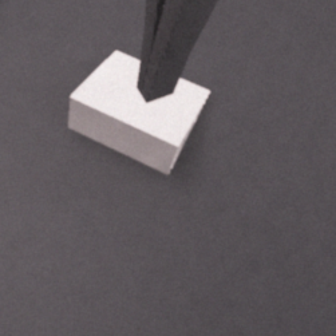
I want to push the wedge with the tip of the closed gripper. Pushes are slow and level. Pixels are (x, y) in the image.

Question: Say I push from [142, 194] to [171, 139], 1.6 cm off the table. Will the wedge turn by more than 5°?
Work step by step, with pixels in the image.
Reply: In the image, it goes mostly up.
The center of mass is at [136, 110]. Projected to the push's height, it's at [137, 104].
The push's line passes right of the center of mass.
Pushing up, right of the center of mass, turns it counterclockwise.
Answer: Yes.
